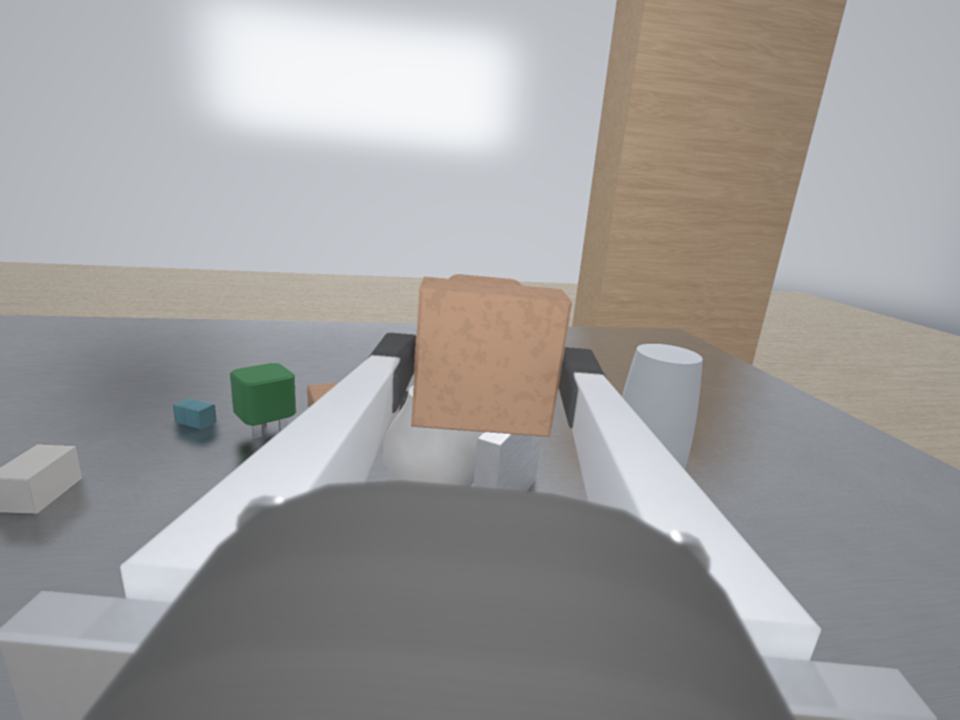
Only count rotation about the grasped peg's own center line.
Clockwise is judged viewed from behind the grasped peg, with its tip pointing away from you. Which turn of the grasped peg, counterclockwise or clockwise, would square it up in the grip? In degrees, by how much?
1° counterclockwise
